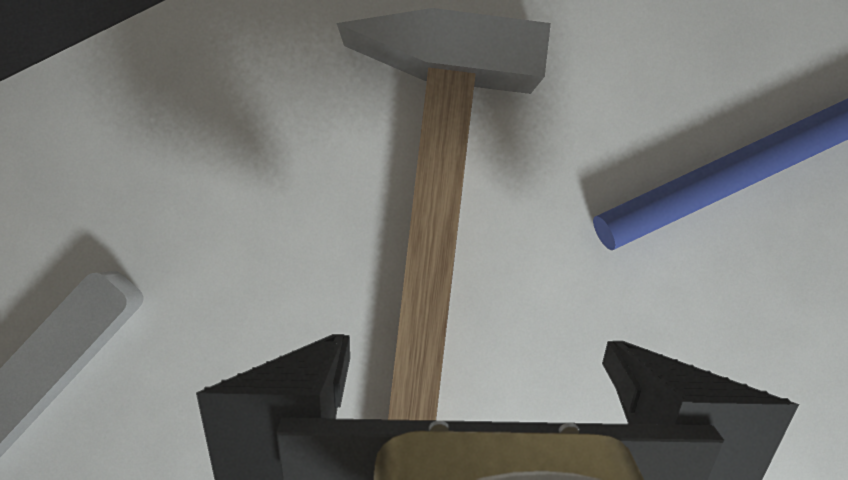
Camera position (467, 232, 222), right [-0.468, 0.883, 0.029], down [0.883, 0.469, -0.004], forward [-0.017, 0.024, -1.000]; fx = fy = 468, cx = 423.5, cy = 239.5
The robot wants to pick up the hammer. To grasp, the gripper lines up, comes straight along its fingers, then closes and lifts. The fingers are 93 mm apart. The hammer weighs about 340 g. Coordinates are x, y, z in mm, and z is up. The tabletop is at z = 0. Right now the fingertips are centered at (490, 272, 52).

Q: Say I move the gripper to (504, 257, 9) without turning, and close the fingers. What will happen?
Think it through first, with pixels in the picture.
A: Open fingertips: (318, 336) and (522, 341)
Their height above the table: 9 mm
Way in: clear.
The fingers overlap it by 12 mm from their tips.
Width at the pads: 21 mm
Once gripped, the pads press on it about 5° from head-on.
Weight: about 340 g
Center of mass: (456, 79)
That's more twist than the pads can resist.
Answer: It swings in the fingers, since they grip too far from its center of mass.

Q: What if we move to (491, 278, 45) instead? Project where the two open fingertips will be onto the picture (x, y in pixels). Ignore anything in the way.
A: (364, 352) and (608, 357)

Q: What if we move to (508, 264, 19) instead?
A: (323, 358) and (537, 363)
